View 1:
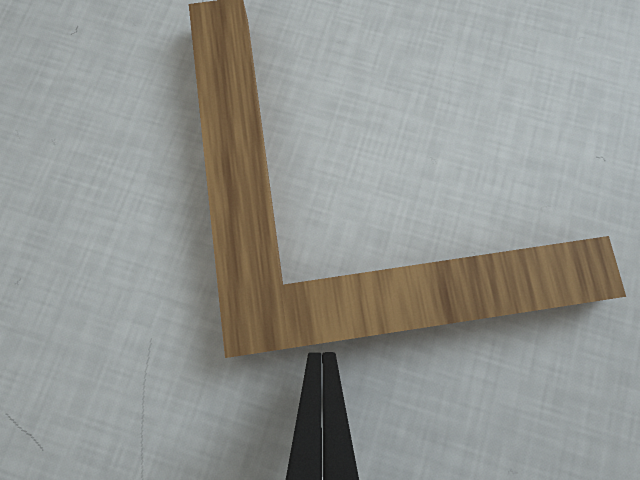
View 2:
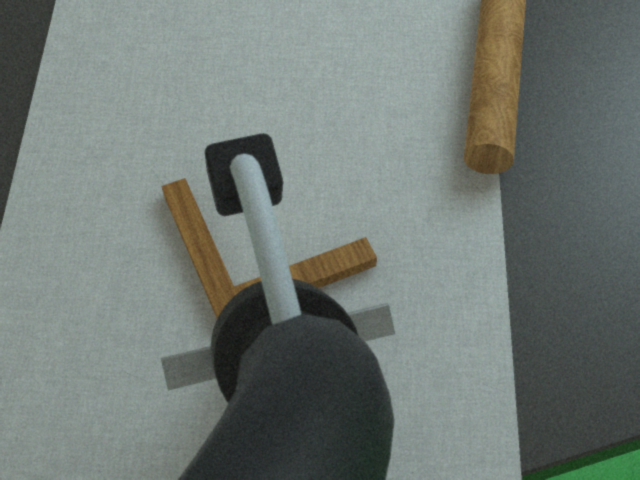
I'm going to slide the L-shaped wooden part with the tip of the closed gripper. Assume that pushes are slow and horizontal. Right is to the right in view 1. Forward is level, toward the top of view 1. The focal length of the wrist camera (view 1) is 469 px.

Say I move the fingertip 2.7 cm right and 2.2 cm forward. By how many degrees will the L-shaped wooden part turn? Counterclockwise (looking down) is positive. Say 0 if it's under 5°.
13
